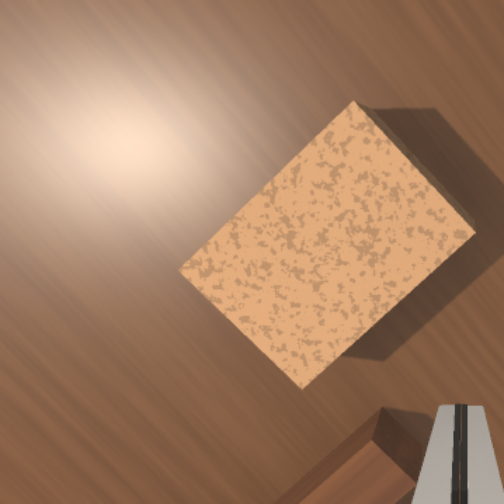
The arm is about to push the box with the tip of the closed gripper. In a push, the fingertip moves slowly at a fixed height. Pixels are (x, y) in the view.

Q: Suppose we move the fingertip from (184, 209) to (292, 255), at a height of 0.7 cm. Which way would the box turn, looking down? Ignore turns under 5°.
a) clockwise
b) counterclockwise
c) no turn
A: b
